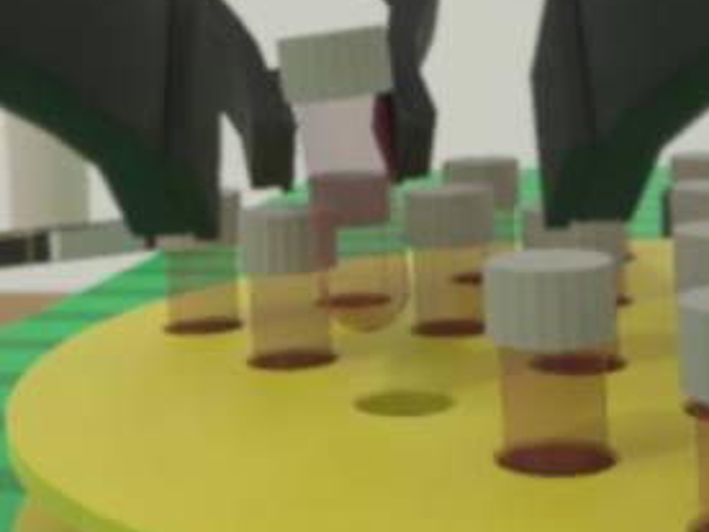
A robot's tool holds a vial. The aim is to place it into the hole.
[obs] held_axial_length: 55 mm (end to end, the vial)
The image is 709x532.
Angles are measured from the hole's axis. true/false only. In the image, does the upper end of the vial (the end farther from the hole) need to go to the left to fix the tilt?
false
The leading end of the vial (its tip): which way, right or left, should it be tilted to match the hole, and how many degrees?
Left, 5°
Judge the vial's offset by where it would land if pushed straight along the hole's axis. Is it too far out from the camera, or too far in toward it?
Too far out from the camera, 3.7 mm.
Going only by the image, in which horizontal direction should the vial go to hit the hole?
Rightward
